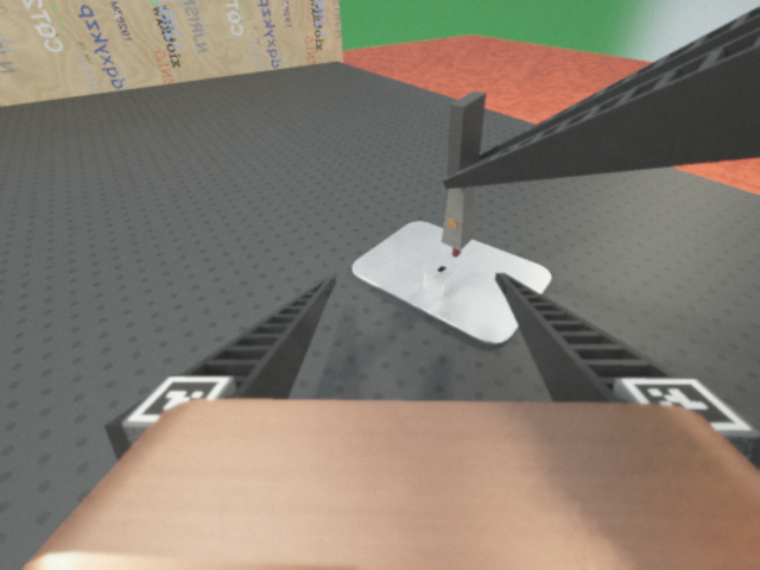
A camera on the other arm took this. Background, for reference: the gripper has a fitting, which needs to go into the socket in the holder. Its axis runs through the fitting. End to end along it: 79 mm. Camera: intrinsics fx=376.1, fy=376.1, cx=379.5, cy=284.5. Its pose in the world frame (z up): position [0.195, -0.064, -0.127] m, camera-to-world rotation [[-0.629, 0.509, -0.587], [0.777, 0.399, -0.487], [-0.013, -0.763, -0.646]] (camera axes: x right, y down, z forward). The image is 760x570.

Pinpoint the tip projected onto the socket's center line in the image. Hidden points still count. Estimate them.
(442, 259)
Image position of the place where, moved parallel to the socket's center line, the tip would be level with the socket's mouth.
(455, 263)
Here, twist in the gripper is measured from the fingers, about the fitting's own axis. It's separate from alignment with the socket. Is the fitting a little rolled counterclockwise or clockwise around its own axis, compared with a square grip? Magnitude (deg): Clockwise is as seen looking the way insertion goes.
Can't tell exactly from this view: somewhere between 24 deg clockwise and 19 deg counterclockwise. A closer look or another angle would help.
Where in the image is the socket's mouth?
(441, 269)
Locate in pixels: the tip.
(456, 254)
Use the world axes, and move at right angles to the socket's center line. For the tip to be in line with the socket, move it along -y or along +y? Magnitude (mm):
3.2 mm -y
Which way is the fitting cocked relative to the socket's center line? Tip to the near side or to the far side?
Far side
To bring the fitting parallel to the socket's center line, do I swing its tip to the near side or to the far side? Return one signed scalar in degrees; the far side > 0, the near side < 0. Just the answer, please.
-5
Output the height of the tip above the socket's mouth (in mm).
6.4
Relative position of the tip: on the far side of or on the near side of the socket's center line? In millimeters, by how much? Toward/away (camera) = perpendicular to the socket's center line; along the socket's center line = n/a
6.2 mm to the far side
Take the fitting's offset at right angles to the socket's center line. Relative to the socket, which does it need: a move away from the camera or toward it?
toward
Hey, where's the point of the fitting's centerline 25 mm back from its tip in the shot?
(459, 215)
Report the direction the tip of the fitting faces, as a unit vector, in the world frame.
[-0.10, 0.01, -1.00]
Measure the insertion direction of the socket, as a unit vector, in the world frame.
[0.00, 0.00, -1.00]
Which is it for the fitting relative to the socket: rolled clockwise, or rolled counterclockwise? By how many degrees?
Unclear from this view: somewhere between 36 deg clockwise and 7 deg counterclockwise. A closer look or another angle would help.
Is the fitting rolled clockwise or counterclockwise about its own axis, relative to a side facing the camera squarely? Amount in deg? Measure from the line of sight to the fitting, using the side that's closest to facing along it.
Hard to tell from this view: somewhere between 65 deg clockwise and 22 deg clockwise. A closer look or another angle would help.
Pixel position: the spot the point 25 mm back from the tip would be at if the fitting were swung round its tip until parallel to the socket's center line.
(462, 212)
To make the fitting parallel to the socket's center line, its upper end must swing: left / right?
Right
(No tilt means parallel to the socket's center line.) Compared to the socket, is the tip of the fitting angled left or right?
Right.
